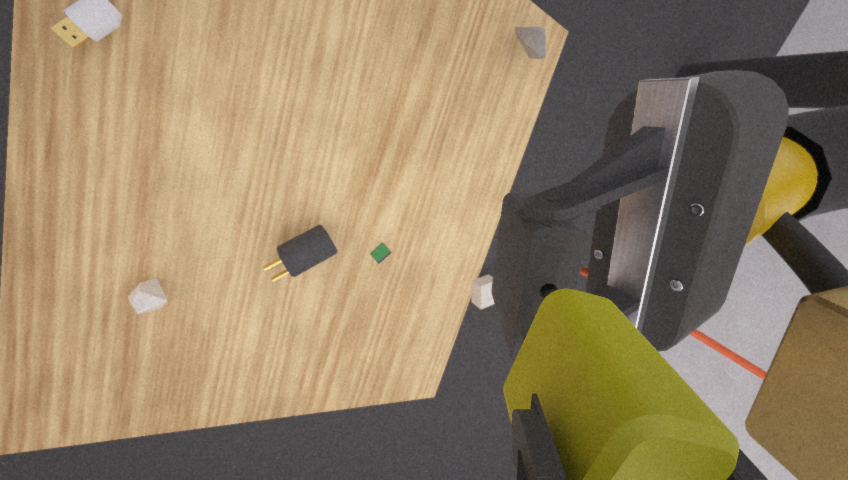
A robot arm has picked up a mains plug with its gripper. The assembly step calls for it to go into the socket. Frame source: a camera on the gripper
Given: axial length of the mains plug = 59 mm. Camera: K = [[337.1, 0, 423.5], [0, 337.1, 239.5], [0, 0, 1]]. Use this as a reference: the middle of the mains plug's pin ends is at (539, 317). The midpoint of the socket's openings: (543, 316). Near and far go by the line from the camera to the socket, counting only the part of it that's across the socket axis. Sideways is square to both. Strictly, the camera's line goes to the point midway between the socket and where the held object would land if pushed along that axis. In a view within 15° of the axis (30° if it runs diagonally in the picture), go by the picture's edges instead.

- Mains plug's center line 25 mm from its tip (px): (566, 372)
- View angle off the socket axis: 37°
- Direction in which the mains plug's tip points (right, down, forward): [0.03, -0.36, 0.93]
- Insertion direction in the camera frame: [0.03, -0.36, 0.93]
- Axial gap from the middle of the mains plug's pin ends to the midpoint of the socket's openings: 1.2 mm
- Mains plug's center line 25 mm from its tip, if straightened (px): (566, 372)

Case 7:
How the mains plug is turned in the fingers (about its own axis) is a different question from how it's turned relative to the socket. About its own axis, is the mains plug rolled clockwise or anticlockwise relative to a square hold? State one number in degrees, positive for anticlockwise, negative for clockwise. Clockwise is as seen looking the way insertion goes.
-17

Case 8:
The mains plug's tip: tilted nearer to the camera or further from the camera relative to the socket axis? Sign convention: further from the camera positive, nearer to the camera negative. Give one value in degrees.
0

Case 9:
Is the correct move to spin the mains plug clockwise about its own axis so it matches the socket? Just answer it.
No

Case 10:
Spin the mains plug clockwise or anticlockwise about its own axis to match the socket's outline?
Anticlockwise
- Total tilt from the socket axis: 0°
